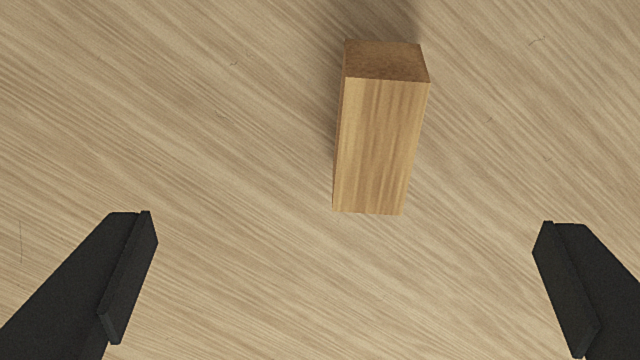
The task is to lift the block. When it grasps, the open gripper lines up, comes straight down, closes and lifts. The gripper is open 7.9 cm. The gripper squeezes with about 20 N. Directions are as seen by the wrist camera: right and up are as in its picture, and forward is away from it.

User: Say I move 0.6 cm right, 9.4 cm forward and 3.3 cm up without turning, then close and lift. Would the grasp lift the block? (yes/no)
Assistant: yes

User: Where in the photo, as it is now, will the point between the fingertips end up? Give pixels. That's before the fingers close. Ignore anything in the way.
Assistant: (348, 122)

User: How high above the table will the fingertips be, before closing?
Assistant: 1.2 cm
